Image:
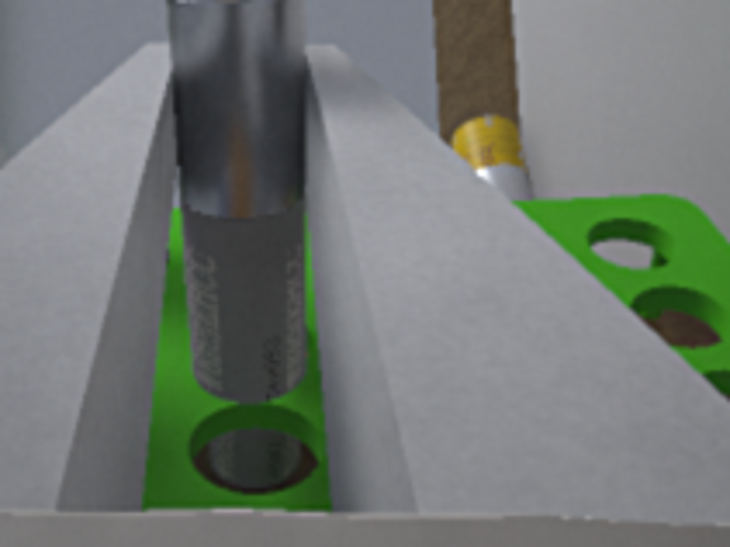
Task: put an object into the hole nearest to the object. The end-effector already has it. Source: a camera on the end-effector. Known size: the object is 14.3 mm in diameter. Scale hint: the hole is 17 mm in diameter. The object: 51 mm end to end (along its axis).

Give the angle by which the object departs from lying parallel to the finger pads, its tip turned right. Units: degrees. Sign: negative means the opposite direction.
2

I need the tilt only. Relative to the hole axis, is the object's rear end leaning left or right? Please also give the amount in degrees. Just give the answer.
left, 1°

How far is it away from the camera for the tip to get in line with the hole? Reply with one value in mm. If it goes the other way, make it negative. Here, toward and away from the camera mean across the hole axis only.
-6

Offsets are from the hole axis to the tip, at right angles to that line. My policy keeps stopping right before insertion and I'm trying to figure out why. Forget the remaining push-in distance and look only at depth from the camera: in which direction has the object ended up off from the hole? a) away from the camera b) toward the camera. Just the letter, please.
a

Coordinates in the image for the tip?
(249,368)

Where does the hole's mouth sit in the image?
(255,446)

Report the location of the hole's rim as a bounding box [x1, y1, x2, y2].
[188, 402, 322, 494]

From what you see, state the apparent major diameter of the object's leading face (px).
113 px

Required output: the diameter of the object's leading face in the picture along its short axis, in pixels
70 px

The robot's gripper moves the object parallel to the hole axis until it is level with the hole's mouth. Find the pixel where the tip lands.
(249,416)

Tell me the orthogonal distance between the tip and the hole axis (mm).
6 mm
